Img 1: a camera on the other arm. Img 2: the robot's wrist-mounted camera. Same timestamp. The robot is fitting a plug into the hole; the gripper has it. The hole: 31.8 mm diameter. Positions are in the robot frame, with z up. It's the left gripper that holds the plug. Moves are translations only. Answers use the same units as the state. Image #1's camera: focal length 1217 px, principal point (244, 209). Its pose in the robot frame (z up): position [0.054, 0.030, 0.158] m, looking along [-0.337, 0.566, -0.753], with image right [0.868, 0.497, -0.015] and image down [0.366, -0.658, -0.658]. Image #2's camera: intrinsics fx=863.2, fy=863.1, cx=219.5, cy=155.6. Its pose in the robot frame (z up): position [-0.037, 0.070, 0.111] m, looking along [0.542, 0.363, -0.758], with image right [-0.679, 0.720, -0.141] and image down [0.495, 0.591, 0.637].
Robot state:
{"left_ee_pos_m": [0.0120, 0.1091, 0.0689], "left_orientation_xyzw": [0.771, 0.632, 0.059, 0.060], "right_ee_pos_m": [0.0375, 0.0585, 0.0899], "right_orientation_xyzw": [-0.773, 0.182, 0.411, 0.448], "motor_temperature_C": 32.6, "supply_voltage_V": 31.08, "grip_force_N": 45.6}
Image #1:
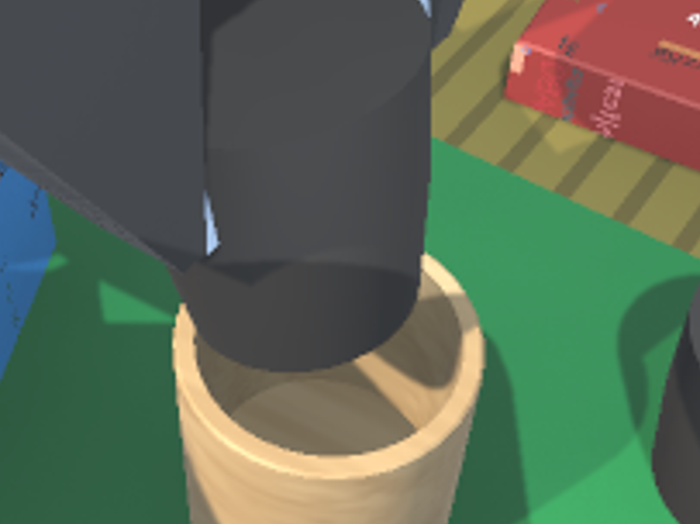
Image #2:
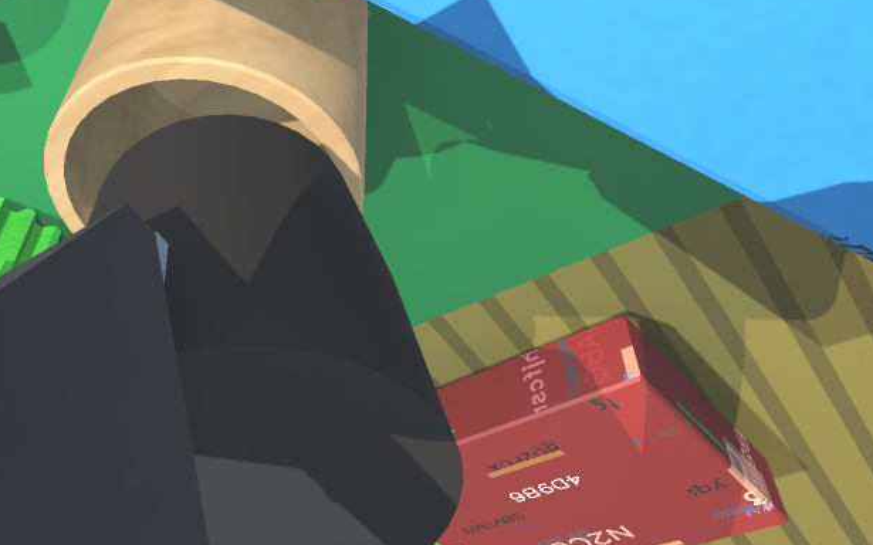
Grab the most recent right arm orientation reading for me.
[-0.773, 0.182, 0.411, 0.448]
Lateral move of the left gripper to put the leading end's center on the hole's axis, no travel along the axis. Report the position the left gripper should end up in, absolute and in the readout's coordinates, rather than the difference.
[0.0161, 0.1081, 0.0689]
